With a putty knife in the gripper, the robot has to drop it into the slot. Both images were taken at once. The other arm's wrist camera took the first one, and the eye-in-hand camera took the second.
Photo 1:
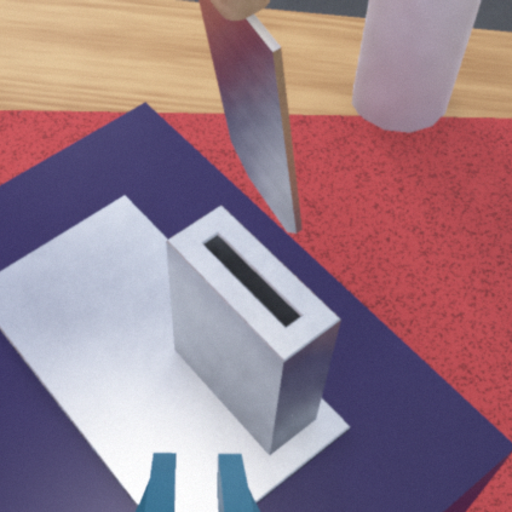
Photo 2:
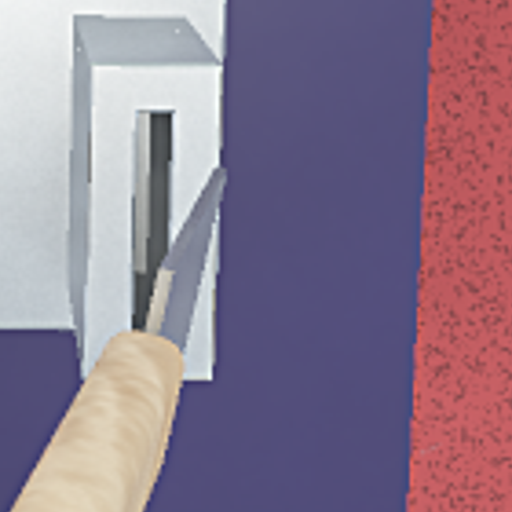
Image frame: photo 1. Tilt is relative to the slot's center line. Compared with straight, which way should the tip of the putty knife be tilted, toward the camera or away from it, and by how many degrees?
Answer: Toward the camera, 8°
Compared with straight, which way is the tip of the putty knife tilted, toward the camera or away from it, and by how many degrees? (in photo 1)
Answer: Away from the camera, 8°
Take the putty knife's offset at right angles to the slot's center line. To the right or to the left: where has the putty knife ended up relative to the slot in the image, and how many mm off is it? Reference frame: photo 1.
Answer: To the right, 3 mm
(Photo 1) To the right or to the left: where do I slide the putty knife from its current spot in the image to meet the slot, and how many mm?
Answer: To the left, 3 mm
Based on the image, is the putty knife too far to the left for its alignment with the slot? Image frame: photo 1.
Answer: No
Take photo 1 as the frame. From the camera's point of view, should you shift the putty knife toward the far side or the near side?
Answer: The near side
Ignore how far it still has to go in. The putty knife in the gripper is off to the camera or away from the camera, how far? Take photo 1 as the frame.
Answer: Away from the camera, 4 mm.
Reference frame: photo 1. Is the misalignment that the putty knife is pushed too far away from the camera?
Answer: Yes
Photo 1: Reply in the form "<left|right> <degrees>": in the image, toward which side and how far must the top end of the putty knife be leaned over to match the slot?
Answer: right 8
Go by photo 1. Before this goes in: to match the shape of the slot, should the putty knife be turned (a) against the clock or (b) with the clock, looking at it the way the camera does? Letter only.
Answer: a
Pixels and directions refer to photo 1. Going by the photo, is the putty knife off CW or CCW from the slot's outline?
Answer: It's off 11° CW.
